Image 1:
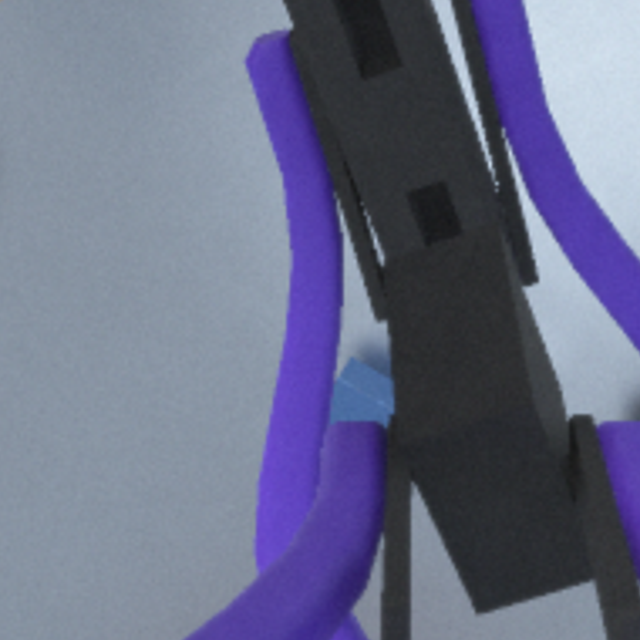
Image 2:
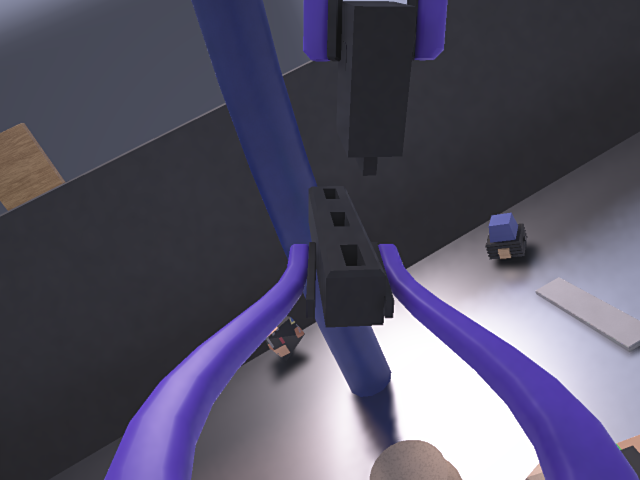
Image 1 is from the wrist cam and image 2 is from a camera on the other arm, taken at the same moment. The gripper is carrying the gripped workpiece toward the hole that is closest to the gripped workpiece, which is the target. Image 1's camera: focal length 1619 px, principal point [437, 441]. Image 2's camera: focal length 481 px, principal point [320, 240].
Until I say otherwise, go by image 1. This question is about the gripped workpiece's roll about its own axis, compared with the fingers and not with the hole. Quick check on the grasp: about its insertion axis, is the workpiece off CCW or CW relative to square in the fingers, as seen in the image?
CCW
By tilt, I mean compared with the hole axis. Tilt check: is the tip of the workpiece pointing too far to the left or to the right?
left
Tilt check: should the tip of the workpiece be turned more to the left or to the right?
right
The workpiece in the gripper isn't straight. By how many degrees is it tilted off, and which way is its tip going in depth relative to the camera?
7°, tip toward the camera
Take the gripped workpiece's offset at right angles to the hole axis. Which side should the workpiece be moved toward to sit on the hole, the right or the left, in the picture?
left
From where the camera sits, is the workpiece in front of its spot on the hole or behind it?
in front
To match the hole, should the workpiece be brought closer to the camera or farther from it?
Farther
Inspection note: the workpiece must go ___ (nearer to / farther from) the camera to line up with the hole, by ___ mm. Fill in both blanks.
Farther from, 3.7 mm
